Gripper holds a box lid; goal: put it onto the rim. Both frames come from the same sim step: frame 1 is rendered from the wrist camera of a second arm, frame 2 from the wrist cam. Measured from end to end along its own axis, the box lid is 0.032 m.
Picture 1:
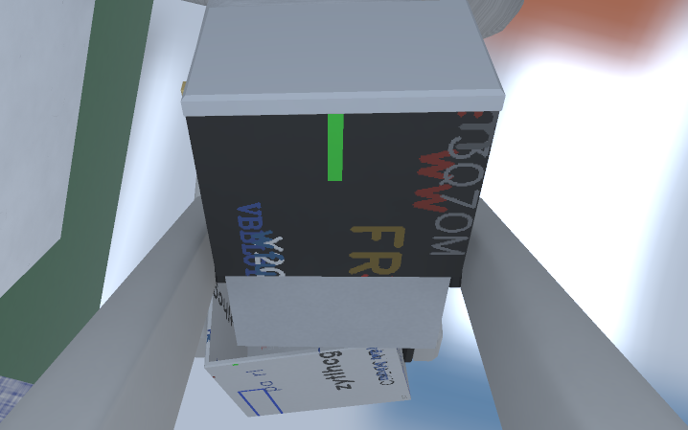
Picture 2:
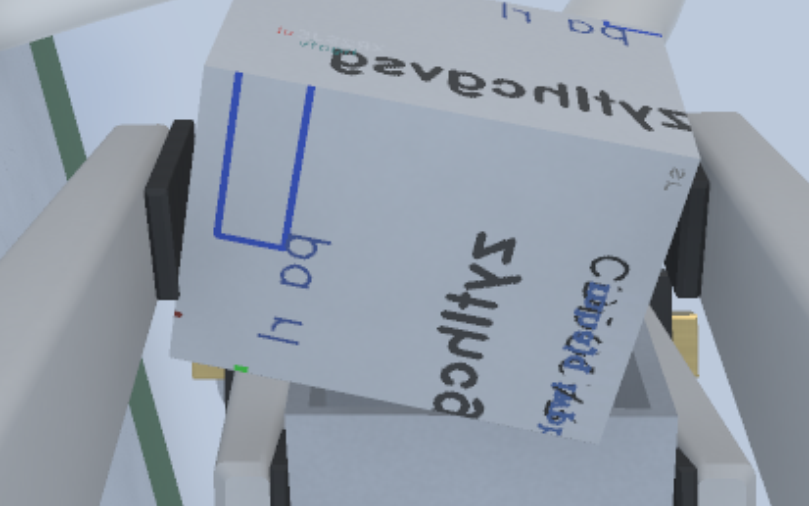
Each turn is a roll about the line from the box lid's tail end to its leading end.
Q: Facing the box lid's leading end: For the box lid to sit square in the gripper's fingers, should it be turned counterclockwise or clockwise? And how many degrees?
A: clockwise, 3 degrees

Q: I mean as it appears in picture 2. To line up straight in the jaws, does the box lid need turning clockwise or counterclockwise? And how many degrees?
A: counterclockwise, 3 degrees
